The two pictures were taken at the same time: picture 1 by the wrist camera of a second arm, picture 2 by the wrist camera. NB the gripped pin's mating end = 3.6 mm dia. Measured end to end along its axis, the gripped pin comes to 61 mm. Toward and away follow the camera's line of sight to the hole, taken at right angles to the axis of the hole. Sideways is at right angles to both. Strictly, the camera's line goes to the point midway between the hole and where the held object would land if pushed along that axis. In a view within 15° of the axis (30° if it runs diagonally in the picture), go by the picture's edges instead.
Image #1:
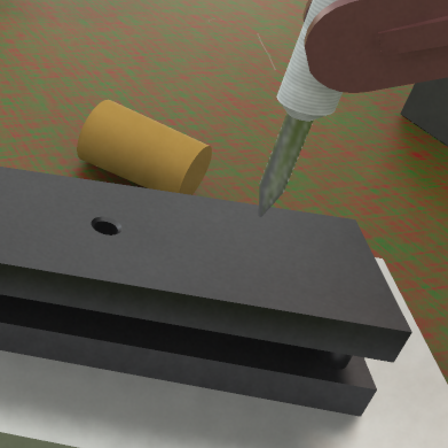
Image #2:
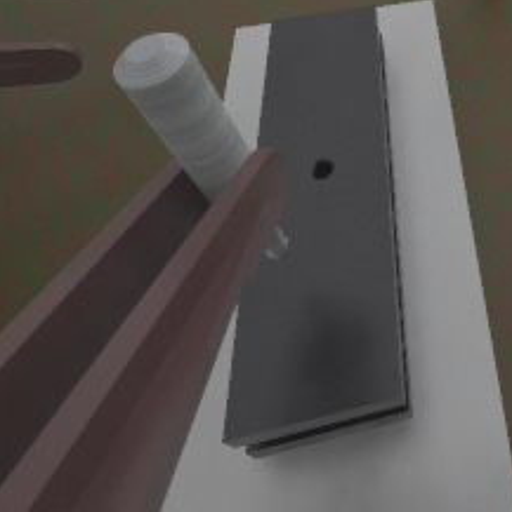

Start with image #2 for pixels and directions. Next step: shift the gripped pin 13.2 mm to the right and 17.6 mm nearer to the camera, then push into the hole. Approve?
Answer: Not yet. That move goes the wrong way. Move the gripped pin 13.2 mm to the right and 17.6 mm further from the camera. Then slide it straight in.
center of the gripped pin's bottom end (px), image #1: [260, 216]
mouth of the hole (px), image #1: [106, 225]
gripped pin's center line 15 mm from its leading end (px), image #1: [293, 132]
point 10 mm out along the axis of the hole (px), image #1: [119, 177]
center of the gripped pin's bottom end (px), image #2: [285, 259]
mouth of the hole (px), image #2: [322, 168]
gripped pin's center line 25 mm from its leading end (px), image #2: [244, 197]
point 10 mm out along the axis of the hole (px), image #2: [312, 145]
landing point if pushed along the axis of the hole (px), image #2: [297, 277]
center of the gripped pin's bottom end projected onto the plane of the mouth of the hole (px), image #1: [241, 262]
